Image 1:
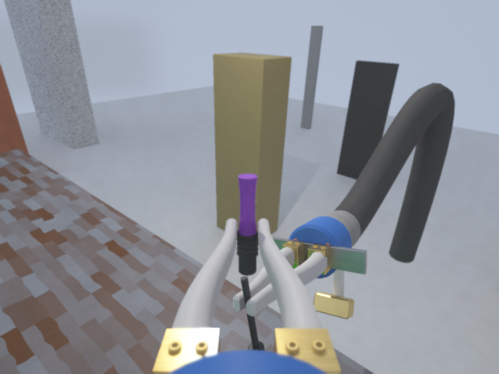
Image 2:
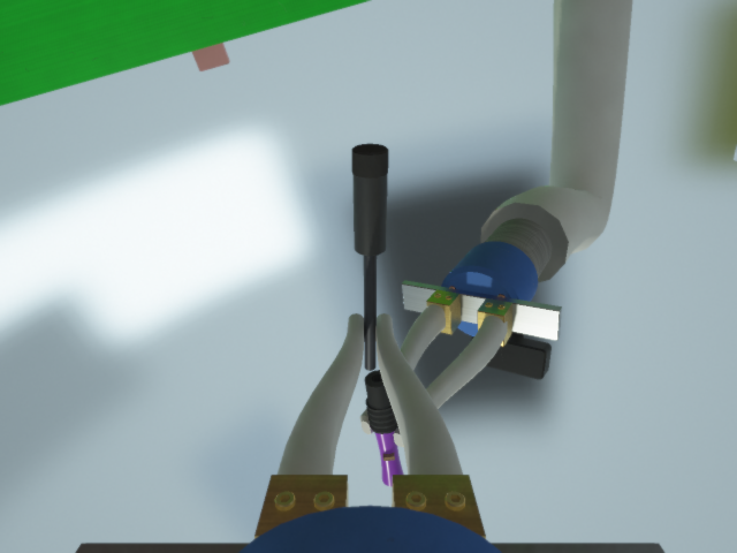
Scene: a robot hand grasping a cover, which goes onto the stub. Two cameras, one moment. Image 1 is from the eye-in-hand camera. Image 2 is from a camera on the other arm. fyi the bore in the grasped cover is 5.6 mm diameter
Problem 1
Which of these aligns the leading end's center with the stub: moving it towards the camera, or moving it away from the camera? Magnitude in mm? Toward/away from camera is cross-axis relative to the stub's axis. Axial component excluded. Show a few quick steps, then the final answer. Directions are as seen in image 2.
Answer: Image 2: leading end at [377, 378], stub at [370, 366]
Image 1: leading end at [247, 270], stub at [244, 278]
Let g be the gap along the axis, d the offset away from image 2's camera, and s the offset to the right in image 2
s ≈ 3.4 mm
In image 2 it looks 5.0 mm out along the axis: 0.74 g - 0.67 d + 0.01 s = 5.0
In image 1 it looks 3.0 mm across the axis (right is positive): -0.61 d + 0.79 s = 3.0
Solving: g = 6.2 mm, d = -0.5 mm
Answer: 0.5 mm away

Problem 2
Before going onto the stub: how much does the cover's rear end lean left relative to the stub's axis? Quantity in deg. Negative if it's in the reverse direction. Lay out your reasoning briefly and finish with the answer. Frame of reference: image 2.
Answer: Leading end at [377, 378]
50 mm back along its center line: [389, 455]
If it were straight, that would be at [376, 450]
The difference has a component of 12.9 px right
At about 1.96 px/mm, that's 12.9 / 1.96 = 6.6 mm
Its rear end leans asin(6.6 / 50) = 8° that way, so its leading end points left
Answer: -8

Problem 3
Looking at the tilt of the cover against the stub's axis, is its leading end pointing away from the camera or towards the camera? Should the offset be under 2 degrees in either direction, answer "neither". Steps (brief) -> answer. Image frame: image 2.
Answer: Leading end at [377, 378]
50 mm back along its center line: [389, 455]
If it were straight, that would be at [376, 450]
The difference has a component of 5.6 px towards the camera
At about 1.65 px/mm, that's 5.6 / 1.65 = 3.4 mm
Its rear end leans asin(3.4 / 50) = 4° that way, so its leading end points away from the camera
Answer: away
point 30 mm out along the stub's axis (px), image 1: [237, 239]
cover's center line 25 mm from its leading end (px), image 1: [247, 237]
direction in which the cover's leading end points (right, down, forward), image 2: [-0.13, -0.88, -0.46]
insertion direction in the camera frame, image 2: [0.00, -0.85, -0.53]
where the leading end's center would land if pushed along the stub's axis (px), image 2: [377, 367]
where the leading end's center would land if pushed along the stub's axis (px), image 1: [248, 278]
